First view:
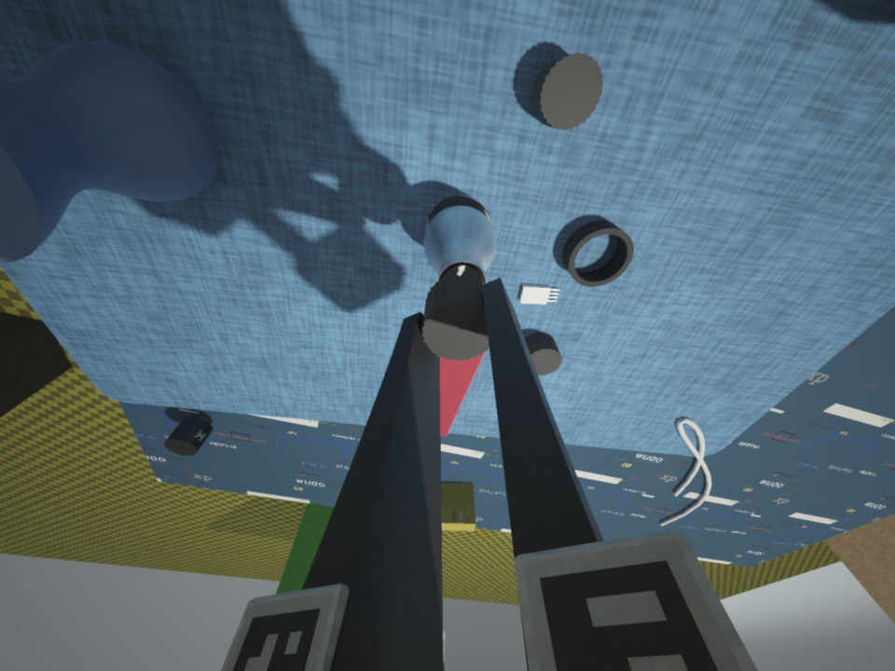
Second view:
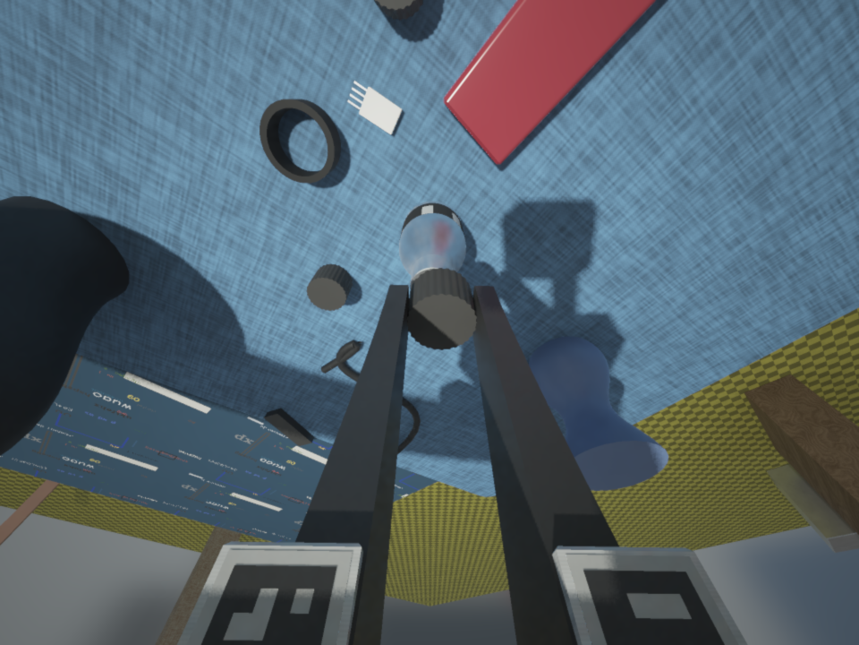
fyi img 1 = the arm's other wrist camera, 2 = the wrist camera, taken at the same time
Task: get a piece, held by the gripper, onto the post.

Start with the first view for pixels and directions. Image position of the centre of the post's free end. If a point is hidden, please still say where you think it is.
(462, 284)
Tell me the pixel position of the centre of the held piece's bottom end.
(457, 304)
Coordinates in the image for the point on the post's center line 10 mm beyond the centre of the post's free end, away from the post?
(463, 297)
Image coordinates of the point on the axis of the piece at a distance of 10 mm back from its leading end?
(458, 319)
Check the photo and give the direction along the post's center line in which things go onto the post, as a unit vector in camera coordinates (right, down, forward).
[0.01, -0.61, 0.79]
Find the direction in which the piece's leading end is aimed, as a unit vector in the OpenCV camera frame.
[0.01, -0.61, 0.79]
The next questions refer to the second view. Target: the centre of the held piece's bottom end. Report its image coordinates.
(440, 295)
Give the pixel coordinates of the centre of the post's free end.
(432, 288)
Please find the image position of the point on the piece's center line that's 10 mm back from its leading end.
(441, 310)
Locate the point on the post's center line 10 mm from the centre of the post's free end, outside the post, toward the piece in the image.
(432, 302)
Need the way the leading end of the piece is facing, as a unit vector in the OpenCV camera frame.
[0.01, -0.60, 0.80]
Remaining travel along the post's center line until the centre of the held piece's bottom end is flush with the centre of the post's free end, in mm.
9 mm
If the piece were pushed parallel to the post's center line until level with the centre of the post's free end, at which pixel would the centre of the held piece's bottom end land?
(440, 283)
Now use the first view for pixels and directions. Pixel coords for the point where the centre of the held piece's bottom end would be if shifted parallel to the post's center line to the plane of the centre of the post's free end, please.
(457, 291)
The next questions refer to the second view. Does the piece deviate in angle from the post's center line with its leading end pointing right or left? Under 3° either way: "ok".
ok
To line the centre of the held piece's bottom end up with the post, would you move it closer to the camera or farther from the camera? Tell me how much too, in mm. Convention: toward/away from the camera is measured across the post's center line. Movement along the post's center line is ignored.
2 mm farther
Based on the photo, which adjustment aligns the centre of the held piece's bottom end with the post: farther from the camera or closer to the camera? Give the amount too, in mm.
2 mm farther
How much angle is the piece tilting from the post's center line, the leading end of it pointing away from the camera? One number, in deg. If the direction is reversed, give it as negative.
0
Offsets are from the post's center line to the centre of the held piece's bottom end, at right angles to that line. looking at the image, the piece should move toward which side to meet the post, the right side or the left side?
the left side
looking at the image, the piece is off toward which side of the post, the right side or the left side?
the right side
